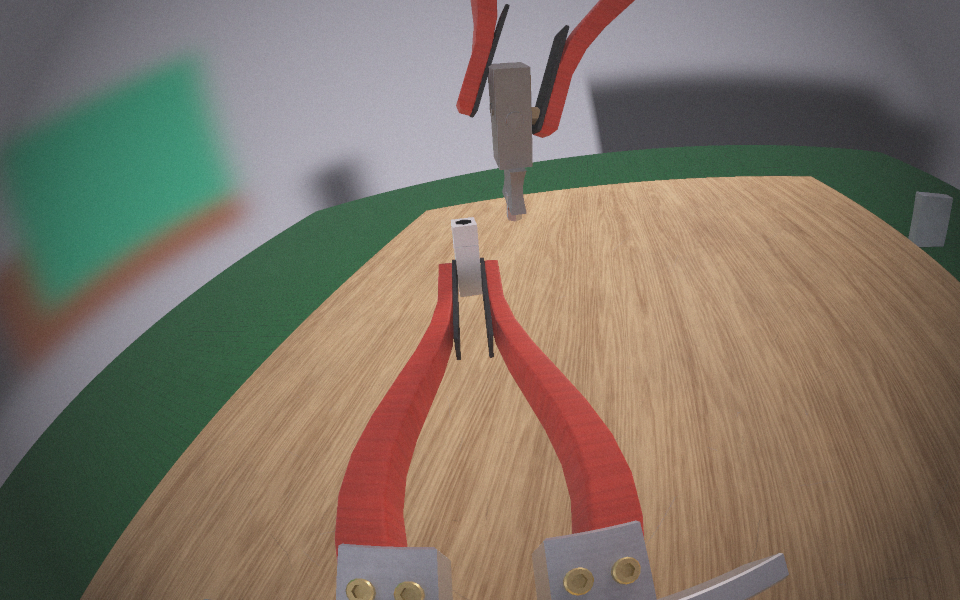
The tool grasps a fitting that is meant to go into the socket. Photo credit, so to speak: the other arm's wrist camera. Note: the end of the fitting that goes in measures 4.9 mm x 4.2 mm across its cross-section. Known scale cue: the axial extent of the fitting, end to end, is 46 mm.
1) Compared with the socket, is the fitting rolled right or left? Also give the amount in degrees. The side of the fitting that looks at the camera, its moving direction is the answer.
Unclear from this view: somewhere between 18° left and 11° right. A closer look or another angle would help.
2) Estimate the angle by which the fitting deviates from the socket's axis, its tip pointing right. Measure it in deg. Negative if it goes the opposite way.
1
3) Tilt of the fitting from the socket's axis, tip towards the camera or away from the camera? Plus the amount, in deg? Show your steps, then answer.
If it were straight, the fitting would be seen about 73° from end-on
It's seen about 58° from end-on
Its rear end leans 73 - 58 = 15° towards the camera, so its tip points away from the camera
So: 15° away
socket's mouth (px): (463, 222)
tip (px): (514, 217)
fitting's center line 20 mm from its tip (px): (512, 156)
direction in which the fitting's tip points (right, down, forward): [0.08, 0.70, 0.71]
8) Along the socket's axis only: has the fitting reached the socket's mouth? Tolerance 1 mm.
yes
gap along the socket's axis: 0.7 mm
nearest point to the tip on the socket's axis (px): (463, 219)
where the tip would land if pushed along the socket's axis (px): (514, 219)
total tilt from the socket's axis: 15°
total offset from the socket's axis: 15.6 mm
